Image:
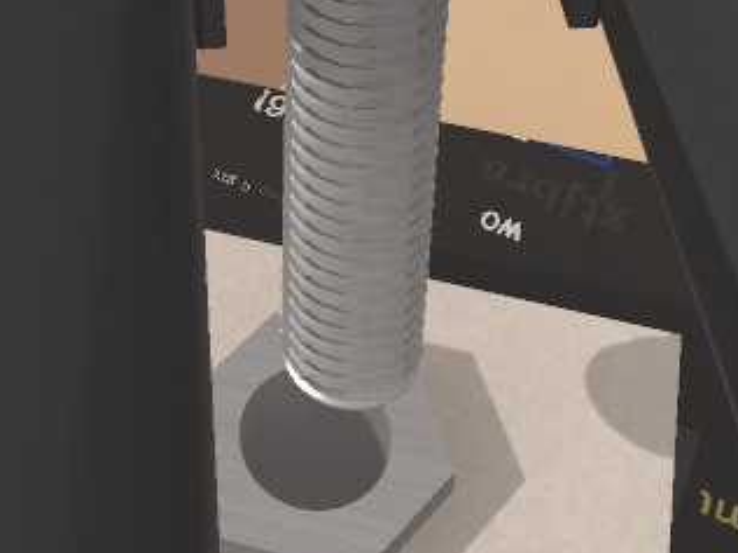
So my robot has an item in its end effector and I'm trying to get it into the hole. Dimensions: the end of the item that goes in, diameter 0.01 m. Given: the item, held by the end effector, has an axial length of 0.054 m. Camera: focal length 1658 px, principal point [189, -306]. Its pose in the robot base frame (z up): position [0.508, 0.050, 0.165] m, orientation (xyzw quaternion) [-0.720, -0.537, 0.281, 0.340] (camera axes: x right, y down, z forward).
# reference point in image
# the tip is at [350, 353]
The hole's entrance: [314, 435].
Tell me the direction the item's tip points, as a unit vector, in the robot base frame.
[0.13, -0.06, -0.99]
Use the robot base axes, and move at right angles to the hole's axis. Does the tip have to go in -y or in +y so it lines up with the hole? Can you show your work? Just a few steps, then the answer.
Move right ≈ -2.4 mm, along [0.35, 0.94, 0.00]
Move away from the camera ≈ -1.4 mm, along [-0.94, 0.35, 0.00]
y: -2.4 × 0.94 + -1.4 × 0.35 = -2.7 mm
=> -y
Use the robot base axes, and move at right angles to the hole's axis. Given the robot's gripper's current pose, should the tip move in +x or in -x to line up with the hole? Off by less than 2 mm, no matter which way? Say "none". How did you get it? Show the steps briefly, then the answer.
Move right ≈ -2.4 mm, along [0.35, 0.94, 0.00]
Move away from the camera ≈ -1.4 mm, along [-0.94, 0.35, 0.00]
x: -2.4 × 0.35 + -1.4 × -0.94 = 0.5 mm
=> none
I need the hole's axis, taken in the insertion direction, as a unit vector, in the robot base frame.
[0.00, 0.00, -1.00]
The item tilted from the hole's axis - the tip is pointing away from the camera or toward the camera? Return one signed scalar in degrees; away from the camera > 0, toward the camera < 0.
-8
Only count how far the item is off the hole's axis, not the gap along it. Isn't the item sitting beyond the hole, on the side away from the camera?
Yes
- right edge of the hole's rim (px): [391, 440]
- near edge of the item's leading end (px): [350, 412]
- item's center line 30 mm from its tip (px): [366, 23]
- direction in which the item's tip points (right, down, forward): [0.02, 0.87, 0.49]
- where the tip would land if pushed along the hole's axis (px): [348, 418]
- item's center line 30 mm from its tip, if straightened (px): [360, 76]
